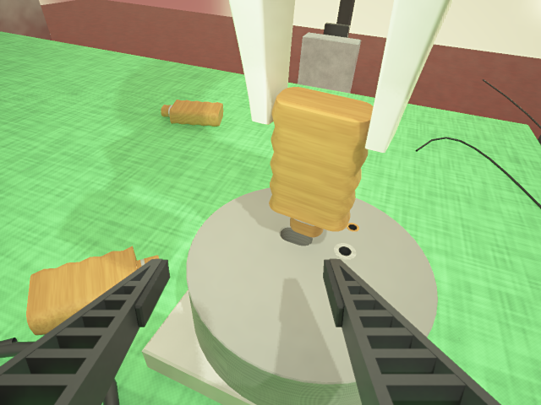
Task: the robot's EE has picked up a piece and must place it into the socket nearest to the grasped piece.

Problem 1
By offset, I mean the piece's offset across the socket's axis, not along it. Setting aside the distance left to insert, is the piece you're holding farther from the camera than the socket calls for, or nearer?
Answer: Nearer
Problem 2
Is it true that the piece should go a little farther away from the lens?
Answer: Yes
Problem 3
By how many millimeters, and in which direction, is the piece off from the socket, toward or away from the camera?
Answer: 1 mm toward the camera
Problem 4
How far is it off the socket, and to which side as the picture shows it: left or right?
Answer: 4 mm to the right
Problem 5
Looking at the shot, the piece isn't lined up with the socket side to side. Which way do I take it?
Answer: Left
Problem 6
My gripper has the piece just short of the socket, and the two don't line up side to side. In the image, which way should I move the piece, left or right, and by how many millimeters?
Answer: Left, 4 mm
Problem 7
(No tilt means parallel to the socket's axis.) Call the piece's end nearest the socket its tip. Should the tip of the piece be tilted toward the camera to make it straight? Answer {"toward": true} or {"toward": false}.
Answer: {"toward": true}
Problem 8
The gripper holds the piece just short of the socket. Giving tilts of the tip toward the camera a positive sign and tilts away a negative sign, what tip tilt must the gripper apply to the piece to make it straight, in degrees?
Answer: +5°
